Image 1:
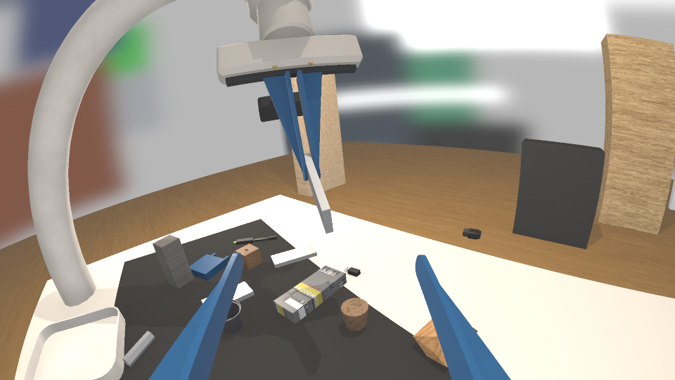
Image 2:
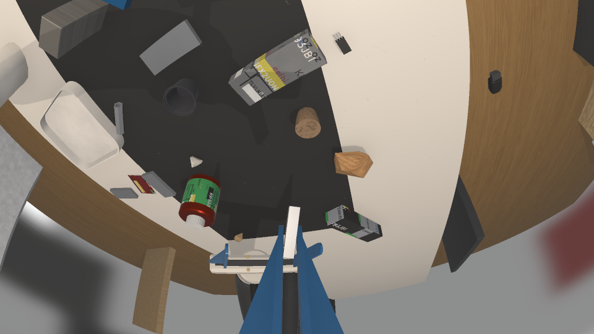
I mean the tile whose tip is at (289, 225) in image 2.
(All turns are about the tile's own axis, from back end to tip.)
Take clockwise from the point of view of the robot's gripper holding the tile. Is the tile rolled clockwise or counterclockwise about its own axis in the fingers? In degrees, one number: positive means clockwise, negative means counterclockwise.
7
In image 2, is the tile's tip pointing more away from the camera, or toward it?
Away
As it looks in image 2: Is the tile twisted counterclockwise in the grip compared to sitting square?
No
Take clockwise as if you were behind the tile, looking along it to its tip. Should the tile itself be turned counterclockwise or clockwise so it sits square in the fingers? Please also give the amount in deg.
7° counterclockwise
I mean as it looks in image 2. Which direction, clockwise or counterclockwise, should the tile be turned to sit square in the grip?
Counterclockwise
